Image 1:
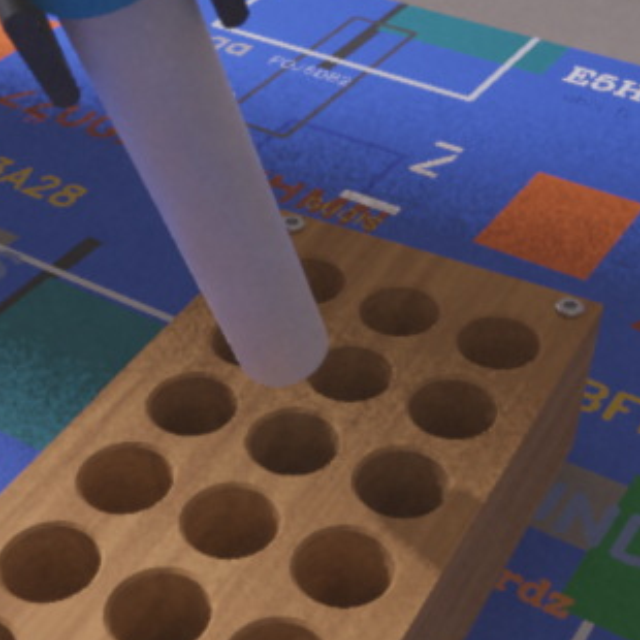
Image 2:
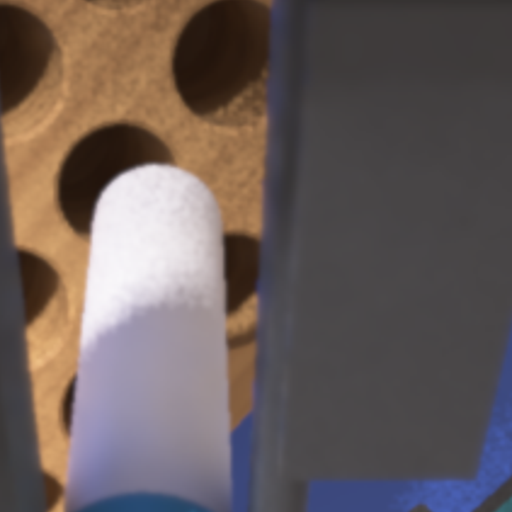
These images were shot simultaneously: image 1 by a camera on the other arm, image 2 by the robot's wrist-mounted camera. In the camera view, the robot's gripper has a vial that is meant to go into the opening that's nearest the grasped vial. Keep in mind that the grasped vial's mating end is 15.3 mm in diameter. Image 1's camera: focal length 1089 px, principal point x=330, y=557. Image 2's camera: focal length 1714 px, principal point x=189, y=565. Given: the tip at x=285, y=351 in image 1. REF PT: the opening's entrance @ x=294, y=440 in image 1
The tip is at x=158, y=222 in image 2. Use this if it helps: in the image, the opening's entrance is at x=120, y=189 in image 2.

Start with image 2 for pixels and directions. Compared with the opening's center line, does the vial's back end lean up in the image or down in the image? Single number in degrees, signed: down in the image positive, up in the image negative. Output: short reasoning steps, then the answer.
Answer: Tip at x=158, y=222
50 mm back along its center line: x=150, y=440
If it were straight, that would be at x=300, y=353
The difference has a component of 82.3 px down in the image
At about 9.84 px/mm, that's 82.3 / 9.84 = 8.4 mm
Its back end leans asin(8.4 / 50) = 10° that way, so its tip points up in the image
Final answer: 10
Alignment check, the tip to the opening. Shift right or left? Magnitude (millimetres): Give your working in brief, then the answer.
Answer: Tip at x=158, y=222, opening at x=120, y=189
Gap along the axis ≈ 20.1 mm
Pushed straight in, it lands at x=116, y=184
Its miss has a component of 4.4 px left
Scale that way ≈ 7.45 px/mm
Offset = 4.4 / 7.45 = 0.6 mm
Final answer: Right, 0.6 mm
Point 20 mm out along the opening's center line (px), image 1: x=289, y=353
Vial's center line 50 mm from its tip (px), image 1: x=179, y=121
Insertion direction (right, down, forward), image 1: [0.01, 0.64, 0.77]
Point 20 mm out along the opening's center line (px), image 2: x=162, y=227
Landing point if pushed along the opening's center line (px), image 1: x=290, y=438
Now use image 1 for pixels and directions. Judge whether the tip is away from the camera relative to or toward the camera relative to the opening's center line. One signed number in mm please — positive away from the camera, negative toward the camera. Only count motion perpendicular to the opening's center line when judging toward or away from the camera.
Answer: 0.5
